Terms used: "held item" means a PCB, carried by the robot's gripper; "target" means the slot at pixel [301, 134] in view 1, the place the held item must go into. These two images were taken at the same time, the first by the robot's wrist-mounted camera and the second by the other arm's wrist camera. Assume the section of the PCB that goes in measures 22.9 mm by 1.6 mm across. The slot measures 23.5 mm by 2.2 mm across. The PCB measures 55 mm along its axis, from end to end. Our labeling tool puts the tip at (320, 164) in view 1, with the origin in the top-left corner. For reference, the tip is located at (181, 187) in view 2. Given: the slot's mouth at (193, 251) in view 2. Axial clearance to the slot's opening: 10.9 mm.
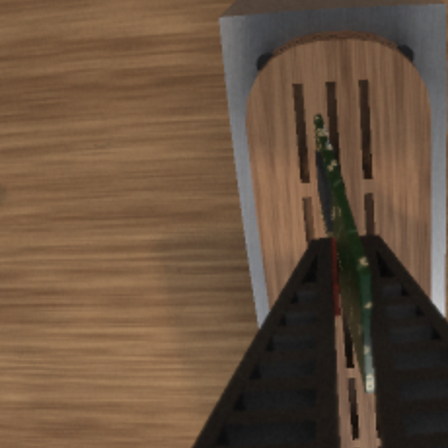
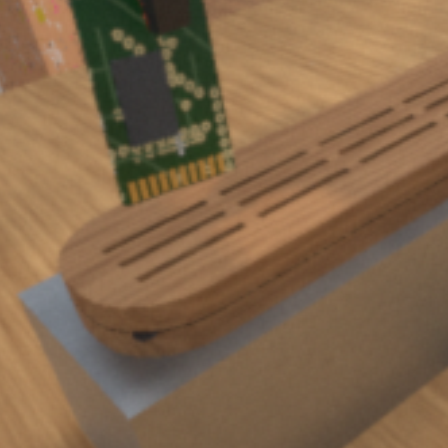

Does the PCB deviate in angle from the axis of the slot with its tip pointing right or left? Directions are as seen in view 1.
left
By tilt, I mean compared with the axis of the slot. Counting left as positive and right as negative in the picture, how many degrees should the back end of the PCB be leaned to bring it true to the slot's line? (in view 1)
8°
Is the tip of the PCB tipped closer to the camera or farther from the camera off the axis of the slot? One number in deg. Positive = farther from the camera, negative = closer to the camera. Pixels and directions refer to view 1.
-6
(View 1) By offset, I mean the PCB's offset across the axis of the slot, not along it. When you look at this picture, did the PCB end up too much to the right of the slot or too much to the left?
right
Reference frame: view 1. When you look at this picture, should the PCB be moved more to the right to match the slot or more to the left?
left
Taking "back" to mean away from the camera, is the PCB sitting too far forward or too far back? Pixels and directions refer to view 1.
too far back
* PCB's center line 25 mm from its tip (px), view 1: (337, 227)
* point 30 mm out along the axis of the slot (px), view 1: (296, 187)
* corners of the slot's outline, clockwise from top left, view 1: (292, 84), (302, 83), (310, 182), (300, 183)
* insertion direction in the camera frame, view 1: [-0.09, -0.48, 0.87]
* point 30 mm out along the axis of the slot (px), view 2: (148, 101)
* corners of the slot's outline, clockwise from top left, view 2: (134, 278), (241, 222), (247, 226), (140, 283)
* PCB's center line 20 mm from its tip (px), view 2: (157, 78)
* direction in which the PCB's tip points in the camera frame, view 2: [0.12, 0.90, 0.42]
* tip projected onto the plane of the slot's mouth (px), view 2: (196, 236)
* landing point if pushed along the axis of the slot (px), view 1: (320, 146)
